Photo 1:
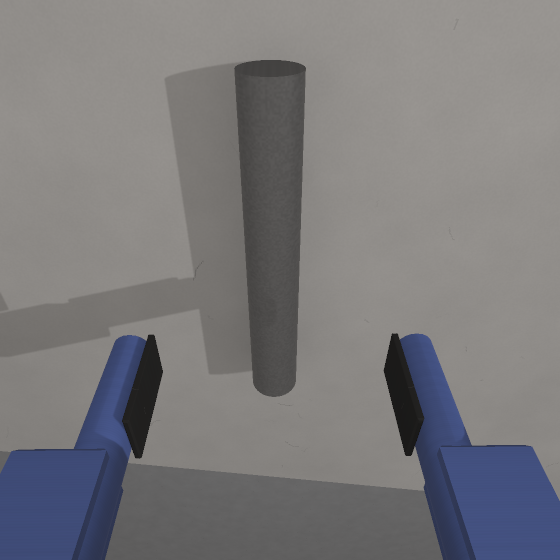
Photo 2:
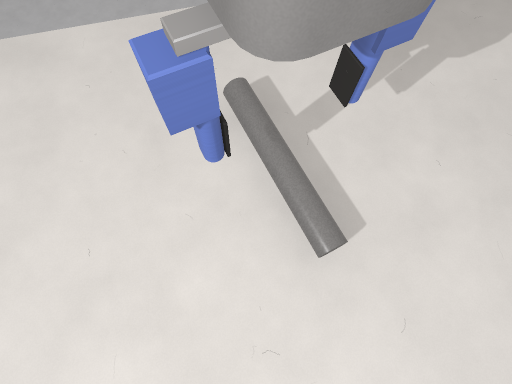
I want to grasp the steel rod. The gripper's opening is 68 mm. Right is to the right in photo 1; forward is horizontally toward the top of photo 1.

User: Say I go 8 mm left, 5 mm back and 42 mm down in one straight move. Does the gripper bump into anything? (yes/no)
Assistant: no
